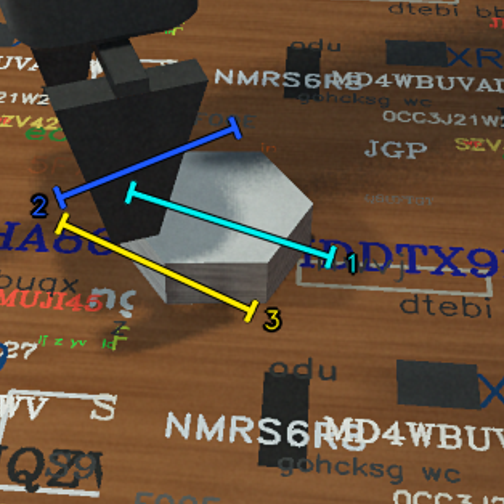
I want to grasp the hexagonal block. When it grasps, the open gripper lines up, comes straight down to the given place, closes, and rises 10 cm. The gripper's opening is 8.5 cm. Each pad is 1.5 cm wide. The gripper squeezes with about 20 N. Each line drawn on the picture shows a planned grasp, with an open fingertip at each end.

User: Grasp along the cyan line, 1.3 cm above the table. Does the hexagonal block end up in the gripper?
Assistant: Yes
